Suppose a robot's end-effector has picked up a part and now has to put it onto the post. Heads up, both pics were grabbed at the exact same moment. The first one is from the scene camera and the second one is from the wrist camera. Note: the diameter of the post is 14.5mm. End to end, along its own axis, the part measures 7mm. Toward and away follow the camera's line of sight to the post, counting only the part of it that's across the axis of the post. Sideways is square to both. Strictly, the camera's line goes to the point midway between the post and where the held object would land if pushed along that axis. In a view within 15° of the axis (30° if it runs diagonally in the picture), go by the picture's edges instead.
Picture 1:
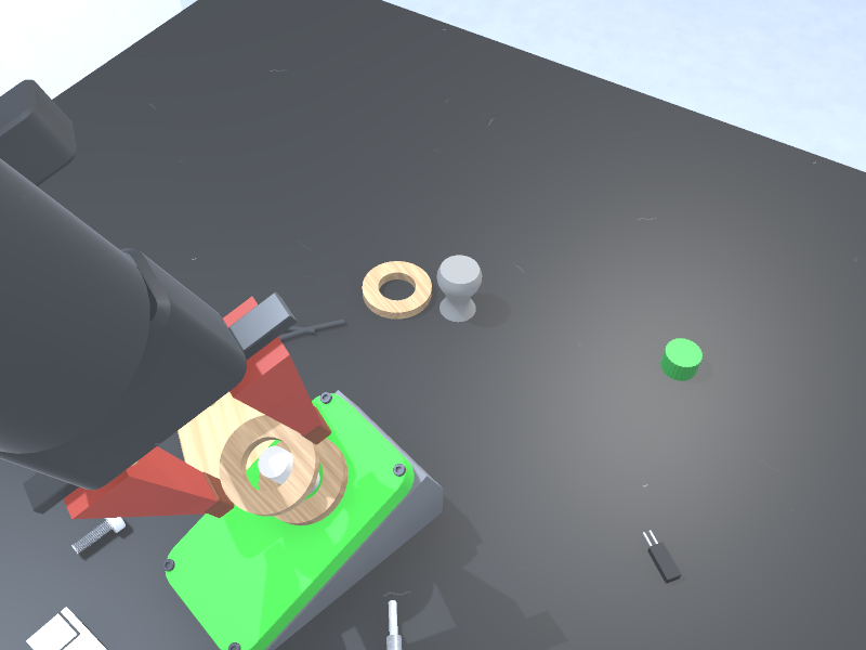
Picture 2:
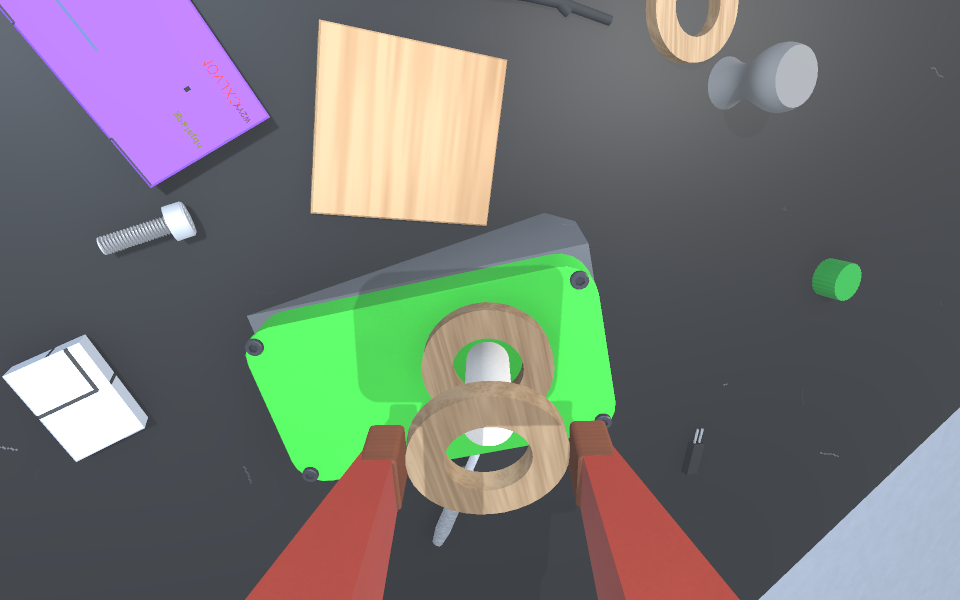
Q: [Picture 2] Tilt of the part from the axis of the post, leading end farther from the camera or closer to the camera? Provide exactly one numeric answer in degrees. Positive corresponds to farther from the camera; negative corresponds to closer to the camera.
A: -8
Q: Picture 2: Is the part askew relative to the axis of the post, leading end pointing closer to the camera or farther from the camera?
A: Closer
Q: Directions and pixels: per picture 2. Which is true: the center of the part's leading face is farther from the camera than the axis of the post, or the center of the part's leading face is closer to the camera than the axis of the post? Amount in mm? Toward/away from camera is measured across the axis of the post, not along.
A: 3.2 mm farther
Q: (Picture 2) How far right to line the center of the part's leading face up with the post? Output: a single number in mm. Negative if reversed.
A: 0.5
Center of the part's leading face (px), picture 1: (271, 466)
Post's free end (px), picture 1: (272, 461)
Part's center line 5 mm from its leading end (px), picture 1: (268, 464)
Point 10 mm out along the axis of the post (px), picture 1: (262, 456)
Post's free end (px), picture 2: (488, 425)
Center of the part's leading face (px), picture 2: (486, 442)
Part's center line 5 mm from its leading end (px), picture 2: (487, 455)
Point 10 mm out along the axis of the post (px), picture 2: (488, 448)
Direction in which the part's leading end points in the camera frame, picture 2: [-0.06, -0.51, 0.86]
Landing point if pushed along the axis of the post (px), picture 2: (486, 434)
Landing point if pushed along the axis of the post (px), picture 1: (275, 468)
